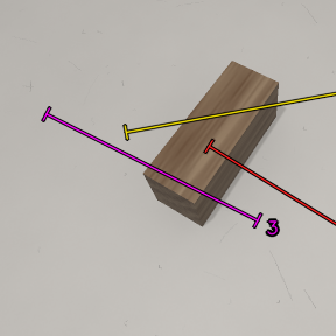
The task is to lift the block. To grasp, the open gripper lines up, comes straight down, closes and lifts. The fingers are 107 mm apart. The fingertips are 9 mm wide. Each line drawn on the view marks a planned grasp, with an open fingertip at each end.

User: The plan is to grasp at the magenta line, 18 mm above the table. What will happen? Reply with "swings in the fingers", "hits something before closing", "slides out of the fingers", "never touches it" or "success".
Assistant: success
